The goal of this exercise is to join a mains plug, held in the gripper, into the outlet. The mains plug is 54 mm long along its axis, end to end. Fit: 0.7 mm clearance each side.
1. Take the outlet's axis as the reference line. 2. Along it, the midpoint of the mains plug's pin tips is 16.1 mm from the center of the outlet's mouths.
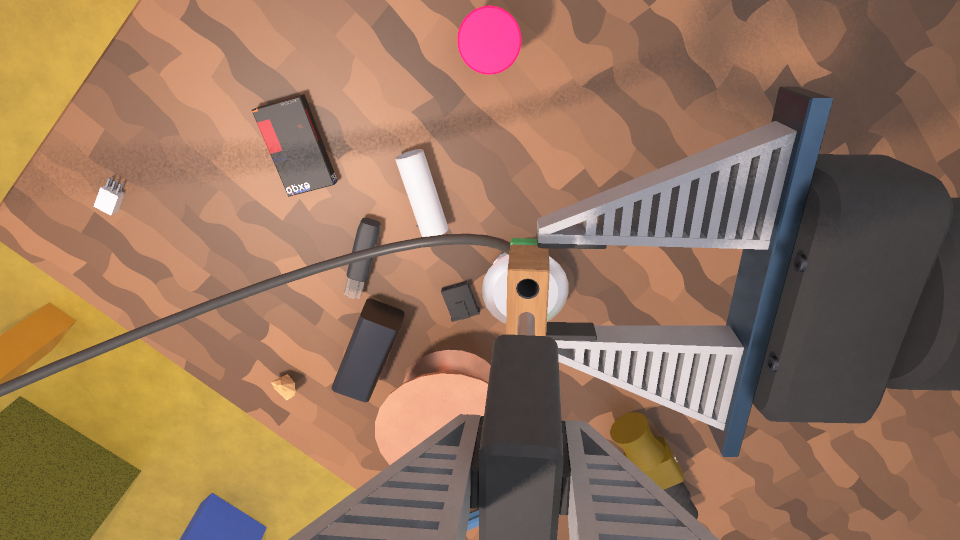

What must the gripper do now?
It's lined up and straight, so slide it straight in.

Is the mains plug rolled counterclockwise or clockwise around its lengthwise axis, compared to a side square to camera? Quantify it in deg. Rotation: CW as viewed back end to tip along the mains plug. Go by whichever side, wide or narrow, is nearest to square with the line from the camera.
0°

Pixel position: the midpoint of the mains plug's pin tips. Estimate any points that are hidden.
(525, 349)

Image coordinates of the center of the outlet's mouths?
(526, 317)

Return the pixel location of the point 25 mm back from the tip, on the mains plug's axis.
(522, 411)

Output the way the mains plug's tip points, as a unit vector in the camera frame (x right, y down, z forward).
[0.08, -0.44, 0.89]

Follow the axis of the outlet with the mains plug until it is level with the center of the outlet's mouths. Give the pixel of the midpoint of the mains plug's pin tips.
(526, 317)

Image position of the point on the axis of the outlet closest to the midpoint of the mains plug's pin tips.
(525, 349)
